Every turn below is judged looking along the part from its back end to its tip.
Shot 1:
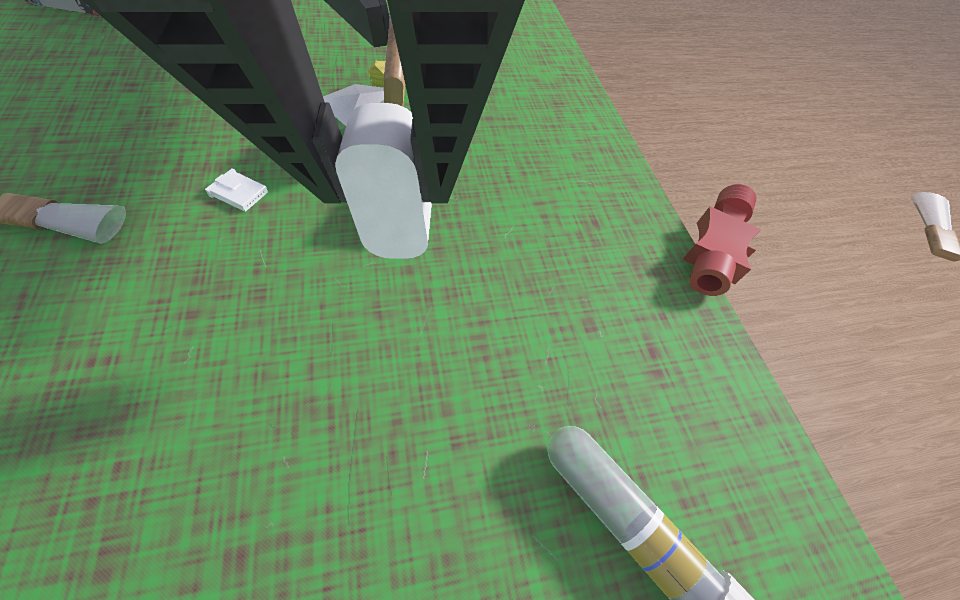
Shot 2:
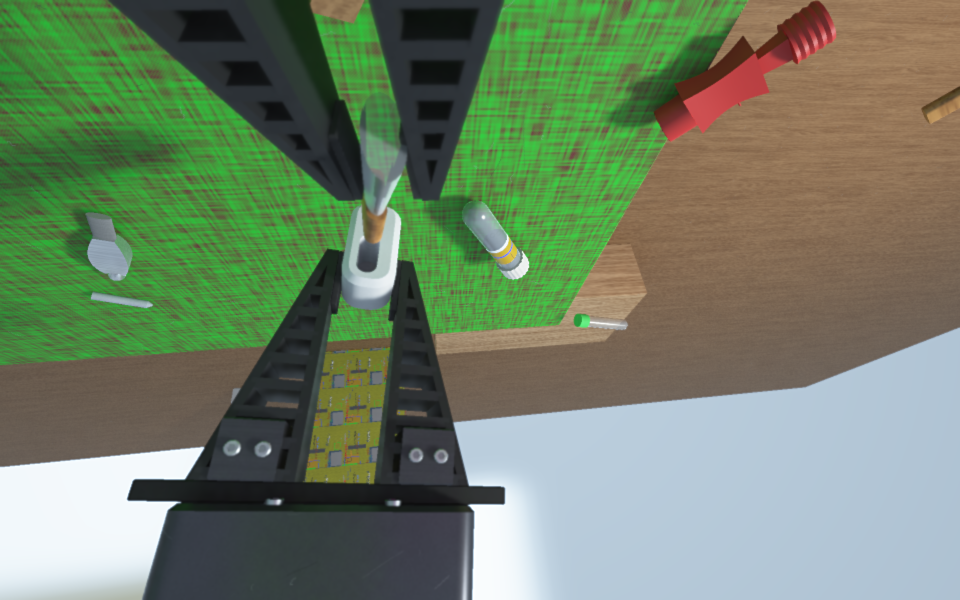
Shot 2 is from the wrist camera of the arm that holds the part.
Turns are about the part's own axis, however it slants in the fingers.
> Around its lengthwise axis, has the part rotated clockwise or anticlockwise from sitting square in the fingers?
Anticlockwise

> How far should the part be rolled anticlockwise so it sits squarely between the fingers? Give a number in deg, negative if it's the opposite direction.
-7.3
